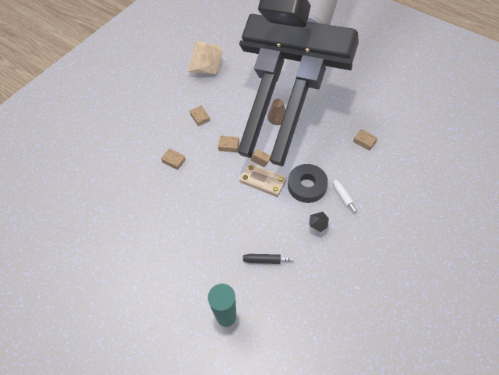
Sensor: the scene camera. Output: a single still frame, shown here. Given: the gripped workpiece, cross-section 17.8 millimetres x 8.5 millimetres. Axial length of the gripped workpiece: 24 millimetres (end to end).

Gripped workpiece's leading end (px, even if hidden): (258,160)
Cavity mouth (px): (258,176)
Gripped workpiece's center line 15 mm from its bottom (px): (261,157)
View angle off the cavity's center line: 33 deg
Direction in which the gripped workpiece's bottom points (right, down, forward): [-0.19, 0.18, 0.97]
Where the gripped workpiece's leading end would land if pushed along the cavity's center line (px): (258,176)
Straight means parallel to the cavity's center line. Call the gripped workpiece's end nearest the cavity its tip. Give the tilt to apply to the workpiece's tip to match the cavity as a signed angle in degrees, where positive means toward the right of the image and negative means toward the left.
+11°
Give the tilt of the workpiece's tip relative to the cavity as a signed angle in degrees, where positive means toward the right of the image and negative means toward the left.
-11°
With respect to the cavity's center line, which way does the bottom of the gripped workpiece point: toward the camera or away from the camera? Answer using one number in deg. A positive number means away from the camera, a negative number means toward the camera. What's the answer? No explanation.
21
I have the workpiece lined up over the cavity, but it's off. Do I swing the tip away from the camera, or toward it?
Toward the camera.
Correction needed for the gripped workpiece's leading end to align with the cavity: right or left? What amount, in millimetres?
0.3 mm left
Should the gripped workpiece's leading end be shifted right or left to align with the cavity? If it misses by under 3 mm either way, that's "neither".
neither
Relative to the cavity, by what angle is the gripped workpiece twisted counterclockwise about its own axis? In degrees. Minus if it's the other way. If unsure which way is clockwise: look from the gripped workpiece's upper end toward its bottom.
2
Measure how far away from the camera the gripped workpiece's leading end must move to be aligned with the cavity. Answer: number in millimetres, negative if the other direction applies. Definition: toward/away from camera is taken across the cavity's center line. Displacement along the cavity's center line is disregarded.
-0.1
